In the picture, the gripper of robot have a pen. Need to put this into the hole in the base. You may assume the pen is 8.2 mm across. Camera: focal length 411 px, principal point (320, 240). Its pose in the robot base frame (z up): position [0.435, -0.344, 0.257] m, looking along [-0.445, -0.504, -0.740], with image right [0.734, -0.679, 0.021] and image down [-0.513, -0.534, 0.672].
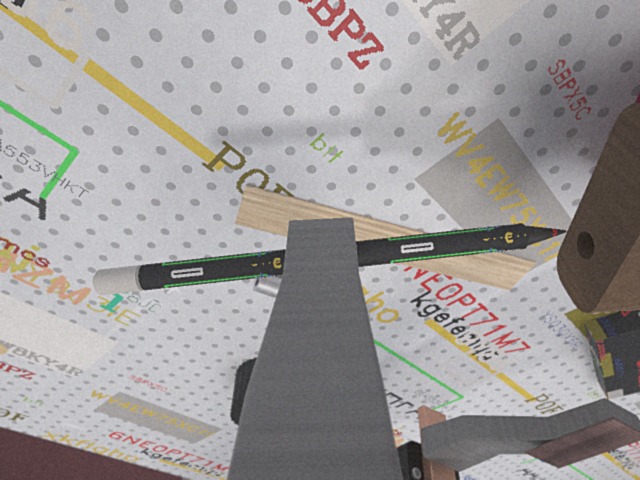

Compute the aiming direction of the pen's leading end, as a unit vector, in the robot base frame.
[0.79, -0.61, -0.04]
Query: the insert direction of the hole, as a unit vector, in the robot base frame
[0.78, -0.62, 0.00]
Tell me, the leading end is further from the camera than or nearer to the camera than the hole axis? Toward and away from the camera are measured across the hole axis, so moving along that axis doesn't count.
nearer
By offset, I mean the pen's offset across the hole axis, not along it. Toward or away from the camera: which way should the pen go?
Away from the camera
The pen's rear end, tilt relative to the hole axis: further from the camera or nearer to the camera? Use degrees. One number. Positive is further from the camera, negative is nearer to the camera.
-1
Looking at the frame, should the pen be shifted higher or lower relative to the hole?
Lower
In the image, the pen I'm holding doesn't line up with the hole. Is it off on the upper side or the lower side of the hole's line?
upper
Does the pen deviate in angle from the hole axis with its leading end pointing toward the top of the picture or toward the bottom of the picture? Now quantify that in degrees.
up, 2°
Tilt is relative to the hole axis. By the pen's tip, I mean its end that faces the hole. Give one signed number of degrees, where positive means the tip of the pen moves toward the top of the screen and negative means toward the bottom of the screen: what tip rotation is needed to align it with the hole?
-2
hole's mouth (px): (585, 245)
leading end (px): (565, 231)
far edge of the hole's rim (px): (576, 245)
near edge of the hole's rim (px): (594, 245)
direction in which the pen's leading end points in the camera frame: [0.99, -0.11, -0.02]
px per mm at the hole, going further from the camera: 1.9
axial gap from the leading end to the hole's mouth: 6.7 mm
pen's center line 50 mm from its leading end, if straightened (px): (404, 242)
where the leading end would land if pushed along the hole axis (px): (587, 229)
